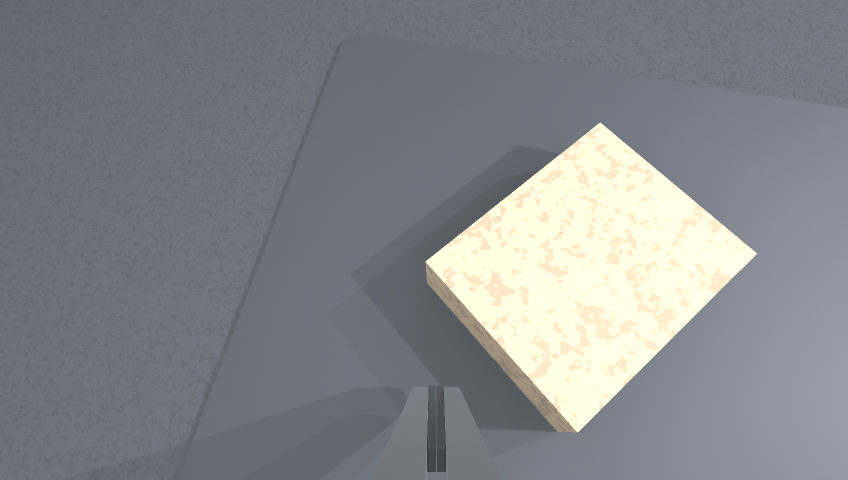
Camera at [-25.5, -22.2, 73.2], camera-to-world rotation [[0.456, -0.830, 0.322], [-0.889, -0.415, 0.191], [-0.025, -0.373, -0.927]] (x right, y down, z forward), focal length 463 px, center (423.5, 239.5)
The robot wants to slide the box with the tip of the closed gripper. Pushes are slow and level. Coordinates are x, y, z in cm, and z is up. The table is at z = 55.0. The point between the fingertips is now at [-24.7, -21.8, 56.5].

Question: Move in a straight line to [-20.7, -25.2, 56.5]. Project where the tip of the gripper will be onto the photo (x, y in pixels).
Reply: [573, 337]

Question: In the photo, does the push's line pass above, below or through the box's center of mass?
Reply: Below it

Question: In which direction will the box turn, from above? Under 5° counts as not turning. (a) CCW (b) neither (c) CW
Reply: a

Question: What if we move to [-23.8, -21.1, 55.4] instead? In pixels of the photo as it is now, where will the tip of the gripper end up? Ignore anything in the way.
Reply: [430, 368]

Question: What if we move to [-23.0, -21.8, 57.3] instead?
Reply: [457, 349]
